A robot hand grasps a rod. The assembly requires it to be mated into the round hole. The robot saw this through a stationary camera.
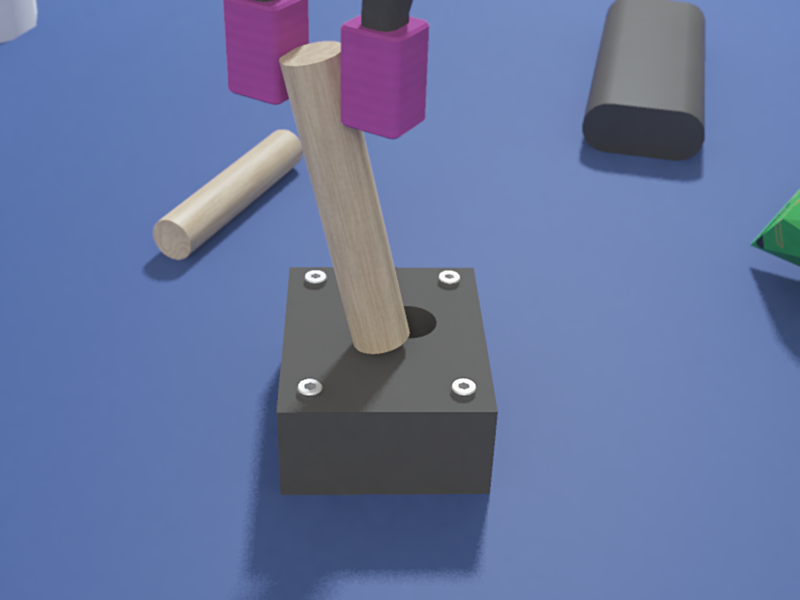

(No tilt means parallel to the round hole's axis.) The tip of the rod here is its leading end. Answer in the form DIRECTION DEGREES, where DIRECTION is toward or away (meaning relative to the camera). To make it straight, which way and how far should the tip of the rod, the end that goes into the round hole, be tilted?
away 3
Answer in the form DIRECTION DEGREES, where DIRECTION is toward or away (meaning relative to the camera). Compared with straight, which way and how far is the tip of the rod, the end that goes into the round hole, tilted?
toward 3
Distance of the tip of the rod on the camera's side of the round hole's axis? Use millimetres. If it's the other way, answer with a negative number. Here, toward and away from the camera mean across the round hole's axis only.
+8
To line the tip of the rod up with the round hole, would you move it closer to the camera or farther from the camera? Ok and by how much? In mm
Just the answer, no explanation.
Farther, 8 mm
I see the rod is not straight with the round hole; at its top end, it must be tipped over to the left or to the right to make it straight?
It must be tipped to the right.
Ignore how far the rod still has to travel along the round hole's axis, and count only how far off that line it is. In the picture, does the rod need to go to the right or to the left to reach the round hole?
It needs to go to the right.
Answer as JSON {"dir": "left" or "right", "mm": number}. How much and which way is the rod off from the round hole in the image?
{"dir": "left", "mm": 5}
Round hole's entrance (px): (408, 321)
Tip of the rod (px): (381, 337)
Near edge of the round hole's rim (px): (408, 338)
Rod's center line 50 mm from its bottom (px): (318, 82)
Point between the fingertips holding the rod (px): (324, 105)
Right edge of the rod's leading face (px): (409, 332)
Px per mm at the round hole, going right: 5.2
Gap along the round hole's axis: 2 mm
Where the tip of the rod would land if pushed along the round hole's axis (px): (381, 344)
